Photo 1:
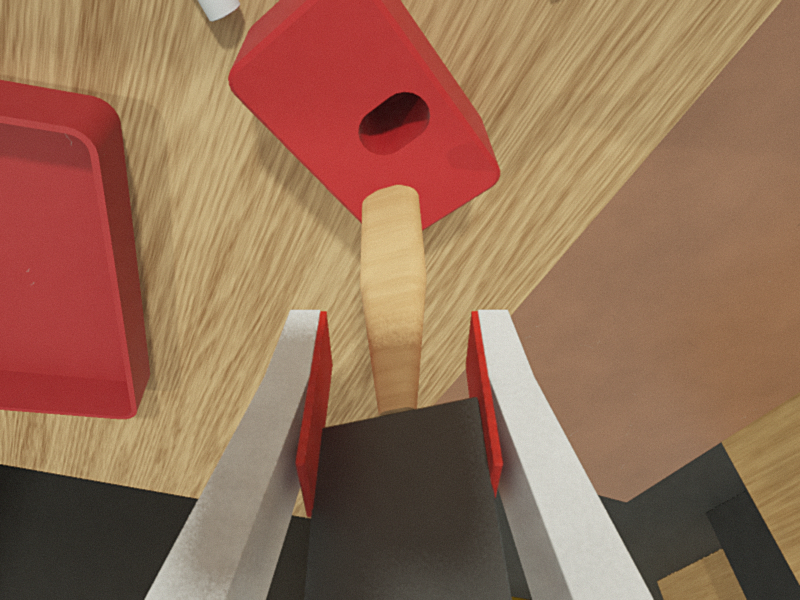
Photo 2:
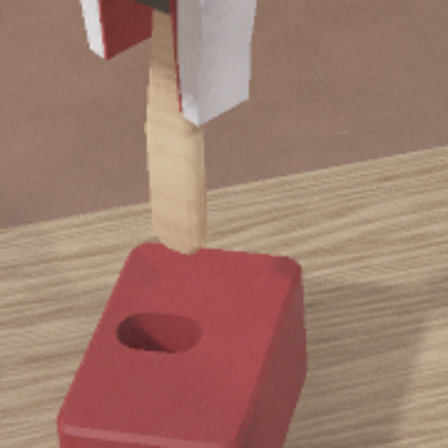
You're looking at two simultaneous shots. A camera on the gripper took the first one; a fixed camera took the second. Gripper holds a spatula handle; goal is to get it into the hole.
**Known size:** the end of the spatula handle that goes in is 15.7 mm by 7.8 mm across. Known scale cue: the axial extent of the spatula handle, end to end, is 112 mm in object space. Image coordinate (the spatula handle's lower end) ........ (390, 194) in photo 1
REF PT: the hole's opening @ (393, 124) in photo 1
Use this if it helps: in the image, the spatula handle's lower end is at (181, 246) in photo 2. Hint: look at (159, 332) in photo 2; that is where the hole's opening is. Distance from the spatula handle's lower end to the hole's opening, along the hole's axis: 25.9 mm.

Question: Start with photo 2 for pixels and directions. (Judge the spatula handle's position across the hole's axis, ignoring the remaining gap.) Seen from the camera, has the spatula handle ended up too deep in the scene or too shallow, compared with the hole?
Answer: Too deep

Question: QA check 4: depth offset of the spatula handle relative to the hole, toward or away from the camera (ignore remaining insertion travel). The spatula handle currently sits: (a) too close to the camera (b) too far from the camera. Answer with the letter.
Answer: b

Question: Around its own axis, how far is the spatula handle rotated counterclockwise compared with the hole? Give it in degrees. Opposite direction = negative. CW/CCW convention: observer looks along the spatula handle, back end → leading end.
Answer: -20

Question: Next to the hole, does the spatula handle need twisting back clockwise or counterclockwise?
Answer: counterclockwise

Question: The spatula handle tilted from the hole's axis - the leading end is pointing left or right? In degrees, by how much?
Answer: left, 2°

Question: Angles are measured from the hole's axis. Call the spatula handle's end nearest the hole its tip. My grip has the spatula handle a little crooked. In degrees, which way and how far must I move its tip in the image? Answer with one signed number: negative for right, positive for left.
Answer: -2°

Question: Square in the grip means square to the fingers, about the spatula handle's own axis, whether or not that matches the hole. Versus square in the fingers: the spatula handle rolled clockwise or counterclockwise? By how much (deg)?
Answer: counterclockwise, 17°
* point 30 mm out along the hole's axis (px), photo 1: (398, 176)
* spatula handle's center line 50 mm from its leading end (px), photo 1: (394, 325)
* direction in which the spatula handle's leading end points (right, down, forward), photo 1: [-0.03, -0.69, 0.73]
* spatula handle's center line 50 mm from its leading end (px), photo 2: (171, 87)
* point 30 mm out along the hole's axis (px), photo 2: (150, 243)
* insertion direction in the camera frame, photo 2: [0.06, 0.80, 0.60]
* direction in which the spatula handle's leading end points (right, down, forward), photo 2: [0.03, 0.80, 0.60]
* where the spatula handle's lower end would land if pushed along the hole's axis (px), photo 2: (188, 322)
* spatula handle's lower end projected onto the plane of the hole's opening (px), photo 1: (386, 149)

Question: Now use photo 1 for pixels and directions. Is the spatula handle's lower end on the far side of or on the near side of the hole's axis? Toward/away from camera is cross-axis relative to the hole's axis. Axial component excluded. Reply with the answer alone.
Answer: far side

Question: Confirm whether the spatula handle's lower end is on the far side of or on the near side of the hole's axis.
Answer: far side
